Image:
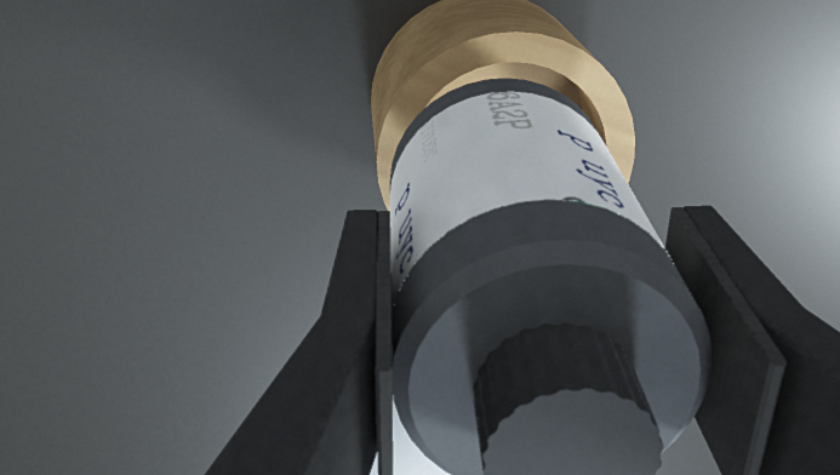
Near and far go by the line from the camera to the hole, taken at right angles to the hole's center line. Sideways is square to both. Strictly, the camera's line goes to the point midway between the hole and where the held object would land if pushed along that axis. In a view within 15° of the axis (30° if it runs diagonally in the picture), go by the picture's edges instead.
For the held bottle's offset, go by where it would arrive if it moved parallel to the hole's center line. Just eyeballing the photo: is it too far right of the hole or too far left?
It's too far left.

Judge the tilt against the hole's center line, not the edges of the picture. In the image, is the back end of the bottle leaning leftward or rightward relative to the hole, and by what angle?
Leftward, 3.2°

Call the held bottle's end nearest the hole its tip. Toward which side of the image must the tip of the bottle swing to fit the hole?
Left

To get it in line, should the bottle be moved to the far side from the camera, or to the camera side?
To the far side from the camera, 4.0 mm.

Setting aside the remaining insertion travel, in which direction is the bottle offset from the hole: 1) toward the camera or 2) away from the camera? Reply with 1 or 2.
1
